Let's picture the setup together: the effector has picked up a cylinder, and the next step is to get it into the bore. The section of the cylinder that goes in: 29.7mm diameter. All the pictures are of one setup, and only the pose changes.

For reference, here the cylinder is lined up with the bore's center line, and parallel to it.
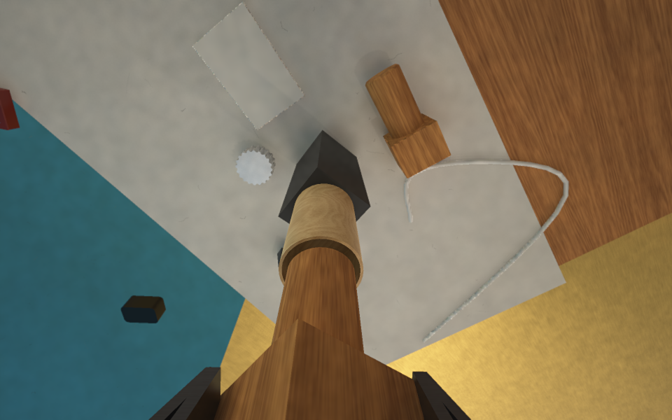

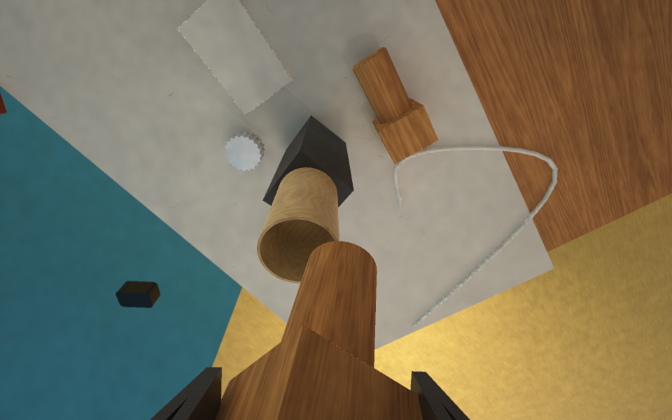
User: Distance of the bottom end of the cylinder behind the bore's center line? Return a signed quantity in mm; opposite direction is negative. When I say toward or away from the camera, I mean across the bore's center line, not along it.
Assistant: 0
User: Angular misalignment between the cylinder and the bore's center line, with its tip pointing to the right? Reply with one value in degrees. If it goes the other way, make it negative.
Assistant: 9
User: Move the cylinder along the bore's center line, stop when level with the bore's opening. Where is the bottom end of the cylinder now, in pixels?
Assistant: (341, 254)

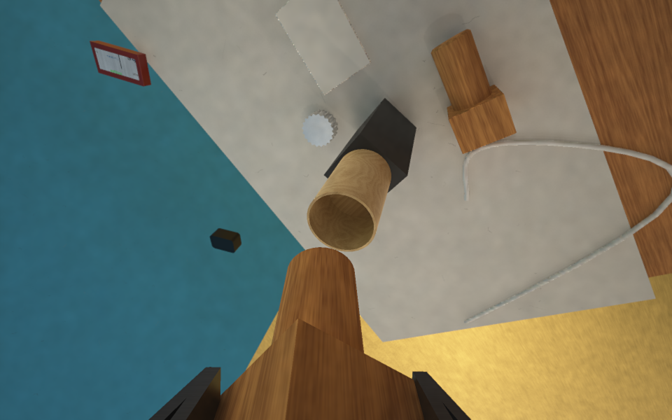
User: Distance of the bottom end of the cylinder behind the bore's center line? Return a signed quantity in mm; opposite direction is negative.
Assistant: 5
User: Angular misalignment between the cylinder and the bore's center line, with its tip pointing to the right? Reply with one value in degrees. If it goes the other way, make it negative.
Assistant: -14
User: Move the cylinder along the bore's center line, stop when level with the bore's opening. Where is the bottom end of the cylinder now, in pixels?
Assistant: (340, 231)
